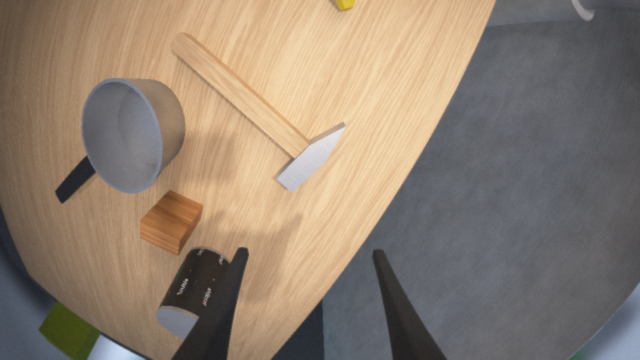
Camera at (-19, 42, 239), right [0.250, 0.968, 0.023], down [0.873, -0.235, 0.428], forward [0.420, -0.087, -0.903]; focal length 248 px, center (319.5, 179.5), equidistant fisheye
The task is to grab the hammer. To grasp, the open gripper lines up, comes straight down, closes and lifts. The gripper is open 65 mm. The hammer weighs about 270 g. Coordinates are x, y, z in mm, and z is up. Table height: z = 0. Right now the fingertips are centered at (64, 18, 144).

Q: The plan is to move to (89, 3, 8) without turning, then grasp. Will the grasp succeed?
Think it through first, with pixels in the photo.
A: Open fingertips: (274, 183) and (336, 184)
Their height above the table: 8 mm
Way in: clear.
The fingers overlap it by 14 mm from their tips.
They only catch its edge, so the first finger pushes it aside.
Answer: No

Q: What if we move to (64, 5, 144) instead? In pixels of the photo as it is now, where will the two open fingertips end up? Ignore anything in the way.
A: (226, 254) and (348, 259)

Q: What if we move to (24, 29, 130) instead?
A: (243, 166) and (376, 168)

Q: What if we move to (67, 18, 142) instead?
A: (250, 252) and (372, 253)

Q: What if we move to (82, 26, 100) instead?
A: (283, 225) and (375, 226)
